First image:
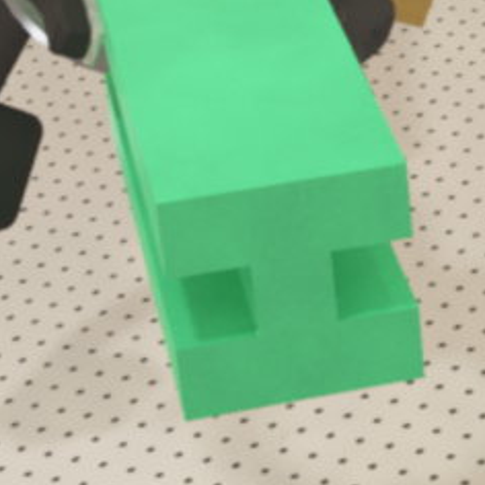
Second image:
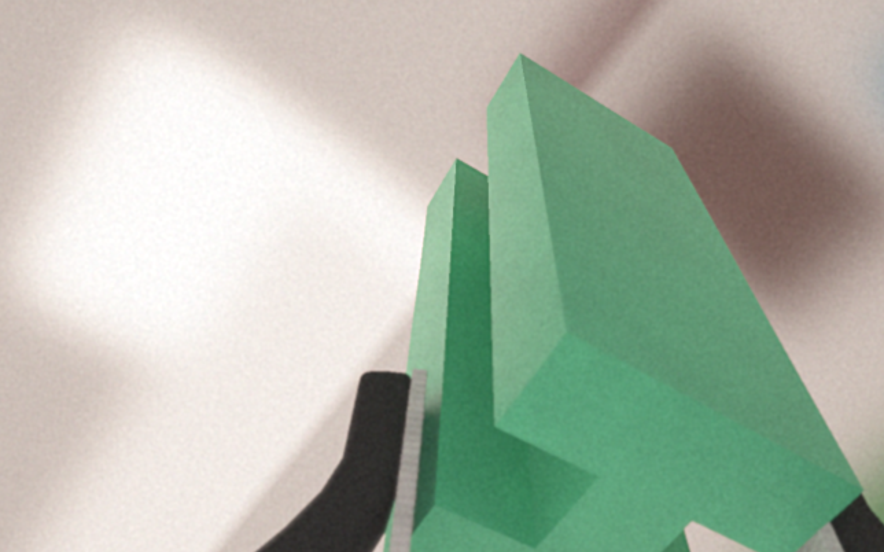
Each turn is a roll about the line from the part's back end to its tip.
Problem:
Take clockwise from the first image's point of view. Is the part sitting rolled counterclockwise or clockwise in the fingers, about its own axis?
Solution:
counterclockwise
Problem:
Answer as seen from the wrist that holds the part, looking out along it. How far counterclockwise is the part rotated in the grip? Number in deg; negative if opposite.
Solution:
-24
